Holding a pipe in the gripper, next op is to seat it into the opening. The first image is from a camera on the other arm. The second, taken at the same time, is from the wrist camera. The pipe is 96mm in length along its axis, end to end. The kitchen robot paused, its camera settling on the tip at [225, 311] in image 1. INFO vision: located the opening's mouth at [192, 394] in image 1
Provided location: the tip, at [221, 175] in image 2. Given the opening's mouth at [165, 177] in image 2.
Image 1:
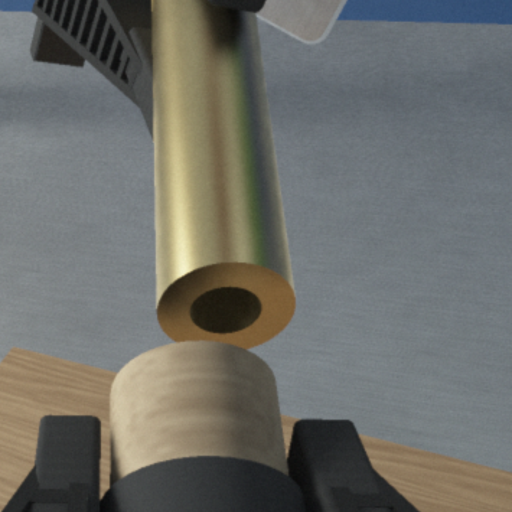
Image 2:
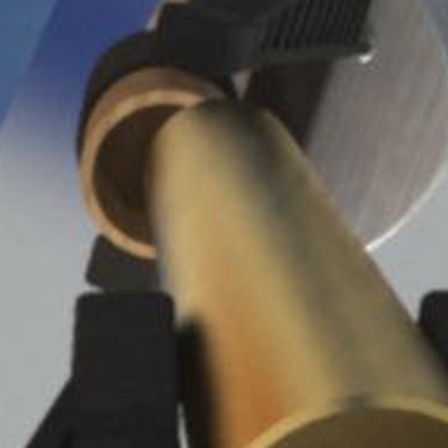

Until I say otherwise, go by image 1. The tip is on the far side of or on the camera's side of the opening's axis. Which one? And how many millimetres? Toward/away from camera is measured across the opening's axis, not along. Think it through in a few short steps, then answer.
Image 1: tip at [225, 311], opening at [192, 394]
Image 2: tip at [221, 175], opening at [165, 177]
Let g be the gap along the axis, d the offset away from image 1's camera, and s the offset to the right in image 1
s ≈ 5.9 mm
In image 1 it looks 12.3 mm out along the axis: 0.81 g - 0.59 d + 0.02 s = 12.3
In image 2 it looks 7.5 mm across the axis (right is positive): -0.86 d + 0.51 s = 7.5
Solving: g = 11.2 mm, d = -5.2 mm
=> Camera's side, 5.2 mm
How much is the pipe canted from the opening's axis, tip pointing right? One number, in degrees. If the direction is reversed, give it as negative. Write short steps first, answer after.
Tip at [225, 311]
50 mm back along its center line: [209, 103]
If it were straight, that would be at [205, 111]
The difference has a component of 4.5 px right
At about 5.43 px/mm, that's 4.5 / 5.43 = 0.8 mm
Its rear end leans asin(0.8 / 50) = 1° that way, so its tip points left
=> -1
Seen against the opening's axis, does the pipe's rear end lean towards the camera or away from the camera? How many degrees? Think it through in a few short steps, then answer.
Tip at [225, 311]
50 mm back along its center line: [209, 103]
If it were straight, that would be at [205, 111]
The difference has a component of 7.8 px towards the camera
At about 4.79 px/mm, that's 7.8 / 4.79 = 1.6 mm
Its rear end leans asin(1.6 / 50) = 2° that way, so its tip points away from the camera
=> Towards, 2°
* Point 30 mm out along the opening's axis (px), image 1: [183, 253]
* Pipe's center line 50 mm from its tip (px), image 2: [270, 301]
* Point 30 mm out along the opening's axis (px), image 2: [170, 238]
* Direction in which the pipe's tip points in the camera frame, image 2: [-0.03, -0.39, 0.92]
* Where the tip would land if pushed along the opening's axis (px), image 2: [216, 156]
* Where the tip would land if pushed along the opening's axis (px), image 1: [231, 369]
